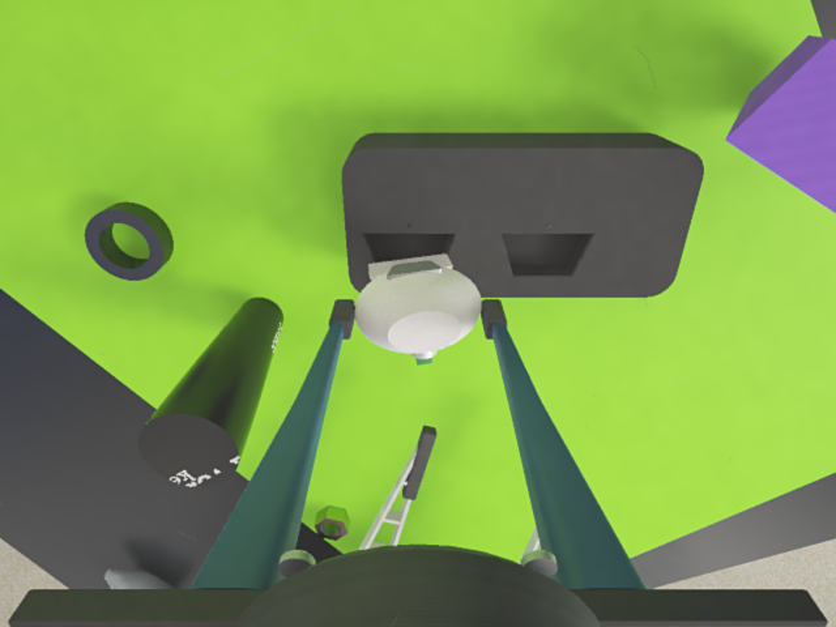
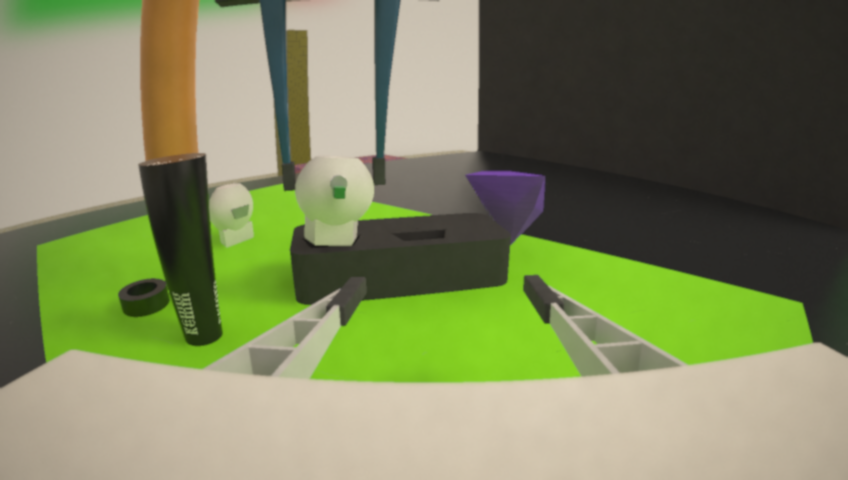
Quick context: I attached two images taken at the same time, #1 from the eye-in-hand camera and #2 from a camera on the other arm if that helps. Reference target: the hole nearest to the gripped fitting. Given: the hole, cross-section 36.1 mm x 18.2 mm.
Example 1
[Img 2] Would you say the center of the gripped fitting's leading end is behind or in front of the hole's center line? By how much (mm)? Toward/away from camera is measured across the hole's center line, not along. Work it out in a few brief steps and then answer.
Img 2: leading end at [332, 241], hole at [332, 241]
Img 1: leading end at [409, 275], hole at [409, 255]
Let g be the gap along the axis, d the offset away from img 2's camera, and s the offset to the right in img 2
s ≈ -0.1 mm
In img 2 it looks -0.3 mm out along the axis: 0.95 g + 0.32 d = -0.3
In img 1 it looks 7.9 mm out along the axis: 0.39 g - 0.92 d - 0.04 s = 7.9
Solving: g = 2.3 mm, d = -7.6 mm
=> 7.6 mm in front

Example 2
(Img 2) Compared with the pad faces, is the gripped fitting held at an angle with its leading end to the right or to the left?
Left

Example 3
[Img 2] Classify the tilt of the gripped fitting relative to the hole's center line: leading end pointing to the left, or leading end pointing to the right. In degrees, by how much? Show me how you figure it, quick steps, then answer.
Leading end at [332, 241]
30 mm back along its center line: [334, 190]
If it were straight, that would be at [328, 191]
The difference has a component of 6.2 px to the right
At about 1.76 px/mm, that's 6.2 / 1.76 = 3.5 mm
Its rear end leans asin(3.5 / 30) = 7° that way, so its leading end points to the left
=> 7 degrees left

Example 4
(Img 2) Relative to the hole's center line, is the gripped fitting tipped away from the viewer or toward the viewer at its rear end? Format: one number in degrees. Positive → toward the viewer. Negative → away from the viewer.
-3

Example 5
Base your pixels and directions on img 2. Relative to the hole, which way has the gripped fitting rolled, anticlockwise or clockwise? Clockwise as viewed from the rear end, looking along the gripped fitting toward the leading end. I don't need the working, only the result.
Anticlockwise

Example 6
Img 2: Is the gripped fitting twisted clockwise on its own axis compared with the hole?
No
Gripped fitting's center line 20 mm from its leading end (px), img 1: [414, 295]
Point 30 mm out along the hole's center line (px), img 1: [408, 288]
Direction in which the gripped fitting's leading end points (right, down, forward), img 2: [-0.10, 0.96, 0.25]
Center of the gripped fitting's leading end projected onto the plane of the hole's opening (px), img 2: [332, 245]
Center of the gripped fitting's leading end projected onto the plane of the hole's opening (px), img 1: [409, 272]

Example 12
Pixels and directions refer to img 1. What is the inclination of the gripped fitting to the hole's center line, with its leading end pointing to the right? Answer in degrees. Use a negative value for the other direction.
-7

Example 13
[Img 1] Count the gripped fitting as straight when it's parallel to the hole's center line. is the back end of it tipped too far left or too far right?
right
